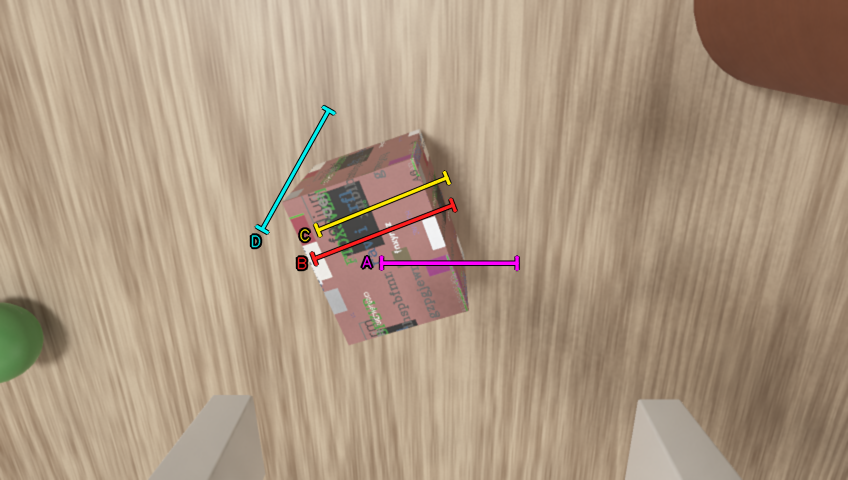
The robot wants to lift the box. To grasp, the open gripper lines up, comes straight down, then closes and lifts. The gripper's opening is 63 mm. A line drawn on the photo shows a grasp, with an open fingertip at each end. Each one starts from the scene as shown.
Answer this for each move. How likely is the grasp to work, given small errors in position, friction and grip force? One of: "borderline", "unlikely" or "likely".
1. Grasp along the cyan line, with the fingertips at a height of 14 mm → unlikely
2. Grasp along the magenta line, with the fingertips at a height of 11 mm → unlikely
